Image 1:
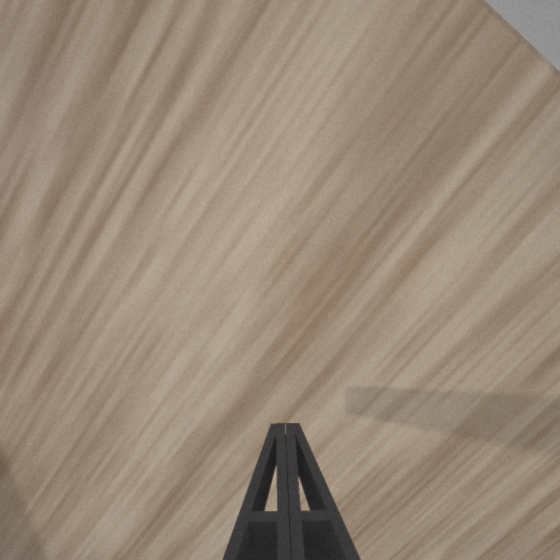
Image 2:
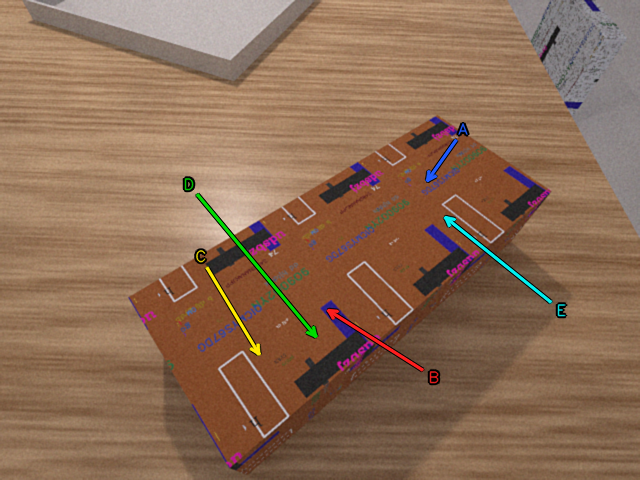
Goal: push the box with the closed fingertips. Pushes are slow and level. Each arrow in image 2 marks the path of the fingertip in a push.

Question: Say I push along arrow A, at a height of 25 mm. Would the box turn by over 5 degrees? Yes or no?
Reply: No
